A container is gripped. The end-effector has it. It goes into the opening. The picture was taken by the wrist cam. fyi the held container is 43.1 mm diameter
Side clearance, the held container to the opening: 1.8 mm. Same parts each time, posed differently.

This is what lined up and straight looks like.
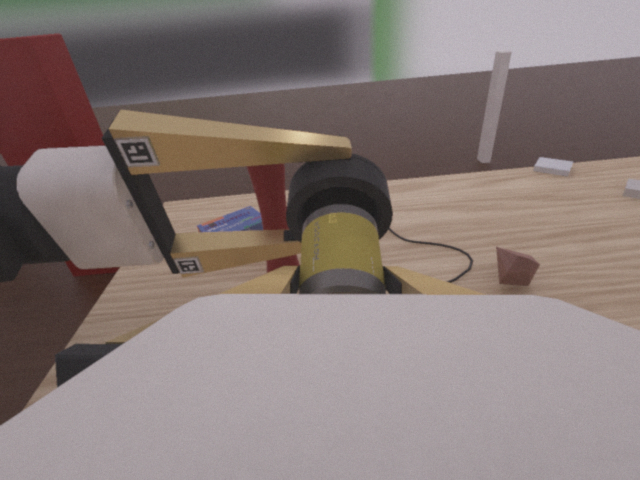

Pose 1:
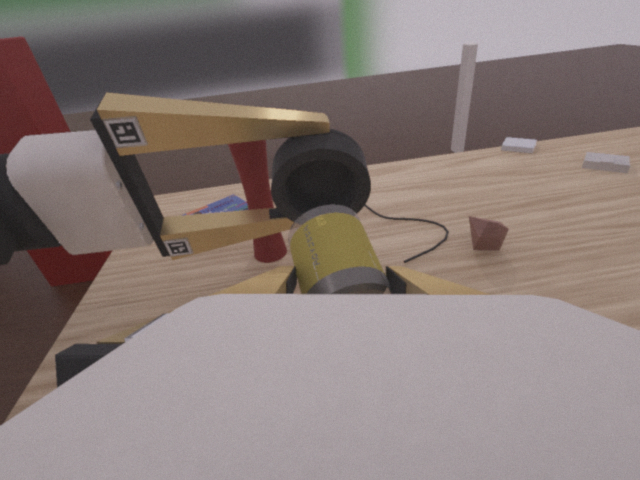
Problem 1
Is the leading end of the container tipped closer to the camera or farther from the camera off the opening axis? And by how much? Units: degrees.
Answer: 1 degree closer

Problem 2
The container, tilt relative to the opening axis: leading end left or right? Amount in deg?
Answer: 10 degrees left

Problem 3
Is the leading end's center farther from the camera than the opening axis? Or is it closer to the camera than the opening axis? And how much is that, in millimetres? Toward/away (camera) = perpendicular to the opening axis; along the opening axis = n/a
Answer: 2.4 mm farther
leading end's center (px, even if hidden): [323, 230]
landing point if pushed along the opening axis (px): [320, 195]

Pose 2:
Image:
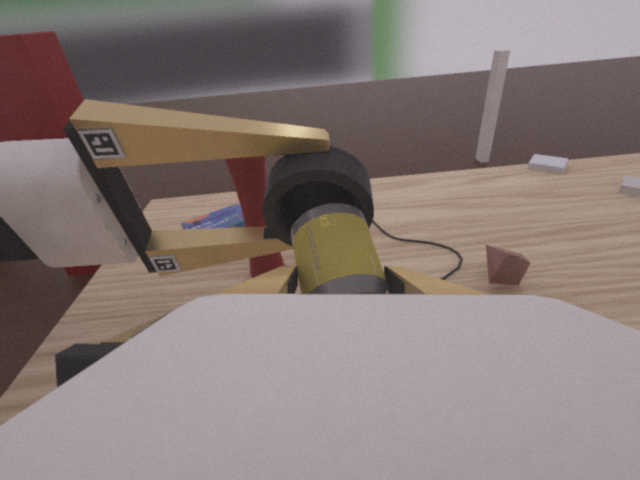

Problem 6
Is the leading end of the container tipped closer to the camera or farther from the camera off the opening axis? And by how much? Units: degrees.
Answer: 7 degrees closer

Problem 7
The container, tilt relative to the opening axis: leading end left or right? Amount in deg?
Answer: 12 degrees left

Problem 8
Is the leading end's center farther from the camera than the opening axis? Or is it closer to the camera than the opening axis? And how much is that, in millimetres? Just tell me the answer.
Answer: 4.1 mm farther
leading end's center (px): [327, 226]
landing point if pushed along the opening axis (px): [327, 220]

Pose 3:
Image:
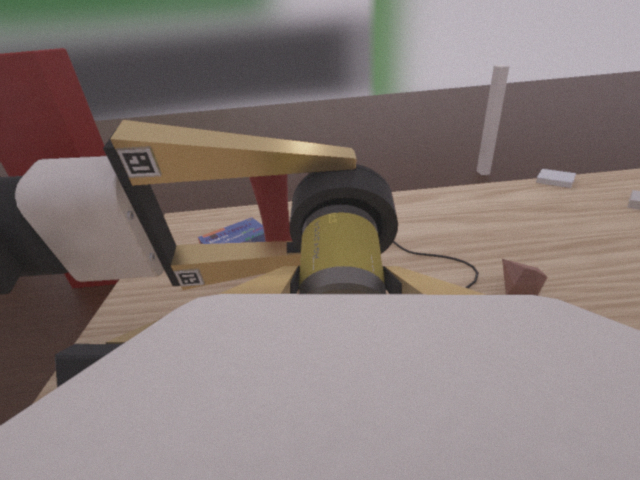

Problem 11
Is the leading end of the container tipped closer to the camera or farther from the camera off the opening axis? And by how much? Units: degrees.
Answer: 0 degrees

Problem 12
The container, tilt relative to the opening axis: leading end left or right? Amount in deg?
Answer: 0 degrees

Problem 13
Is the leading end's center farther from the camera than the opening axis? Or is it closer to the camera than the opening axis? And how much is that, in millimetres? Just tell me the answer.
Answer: 0.9 mm closer
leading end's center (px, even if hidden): [339, 231]
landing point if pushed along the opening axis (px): [339, 230]

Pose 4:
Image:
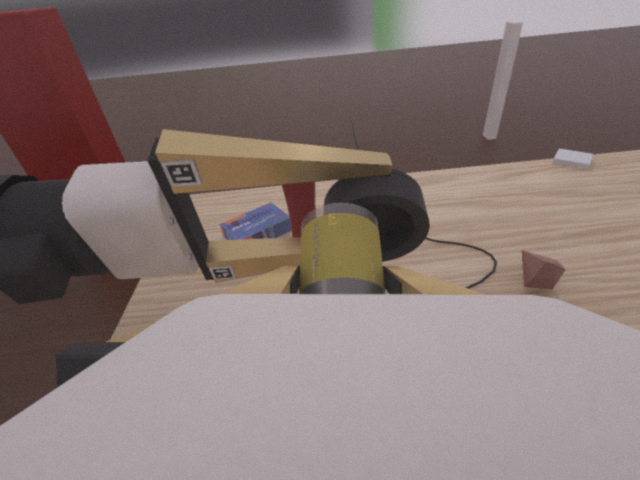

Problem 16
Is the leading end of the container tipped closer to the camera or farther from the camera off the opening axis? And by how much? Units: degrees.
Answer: 5 degrees closer

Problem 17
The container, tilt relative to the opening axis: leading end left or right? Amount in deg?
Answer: 0 degrees

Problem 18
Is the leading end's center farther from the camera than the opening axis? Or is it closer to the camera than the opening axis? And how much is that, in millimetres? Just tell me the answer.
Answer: 15.6 mm closer
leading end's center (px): [339, 224]
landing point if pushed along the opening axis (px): [339, 218]

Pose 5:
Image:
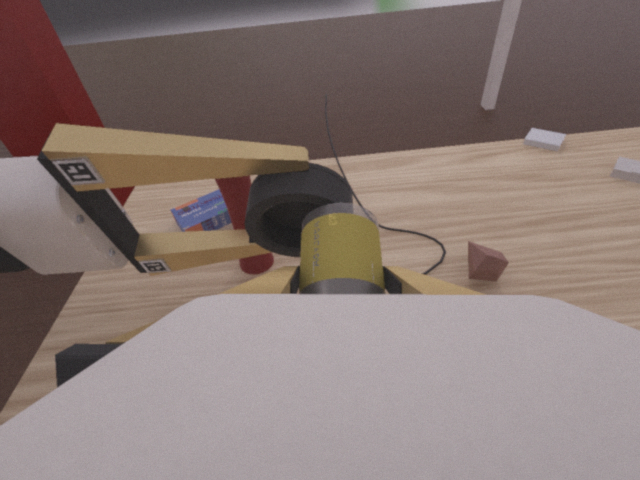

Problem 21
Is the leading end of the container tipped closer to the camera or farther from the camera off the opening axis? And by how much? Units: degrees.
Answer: 0 degrees

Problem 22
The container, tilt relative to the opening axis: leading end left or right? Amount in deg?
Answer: 0 degrees

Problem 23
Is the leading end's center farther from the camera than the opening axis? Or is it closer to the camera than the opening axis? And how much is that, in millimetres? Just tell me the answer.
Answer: 5.7 mm closer
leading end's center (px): [339, 224]
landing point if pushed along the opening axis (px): [339, 224]
